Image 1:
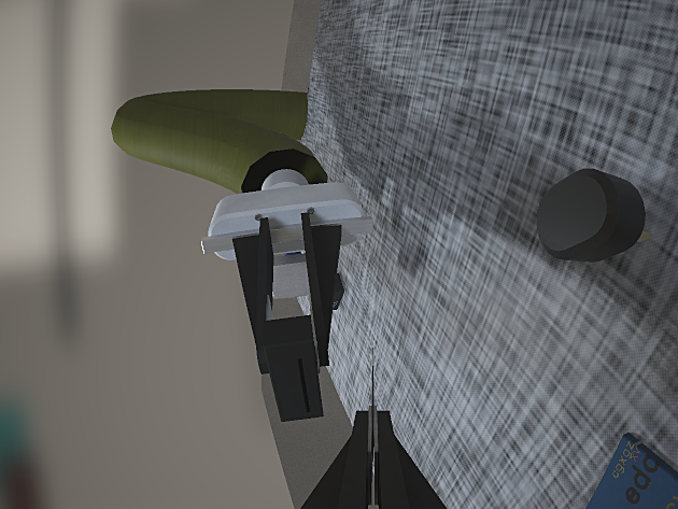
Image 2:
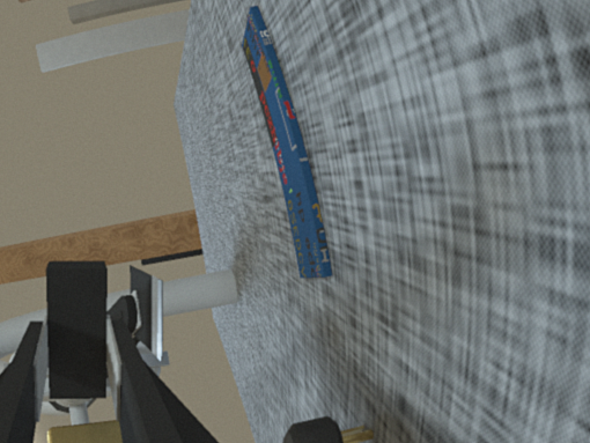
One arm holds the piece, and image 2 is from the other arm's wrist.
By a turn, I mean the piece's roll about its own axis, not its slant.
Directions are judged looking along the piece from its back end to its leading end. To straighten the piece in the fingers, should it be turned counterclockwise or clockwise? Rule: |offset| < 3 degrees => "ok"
ok

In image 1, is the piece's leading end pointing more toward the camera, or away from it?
Away

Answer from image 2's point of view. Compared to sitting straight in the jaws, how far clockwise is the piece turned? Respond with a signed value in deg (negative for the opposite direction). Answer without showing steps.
-1
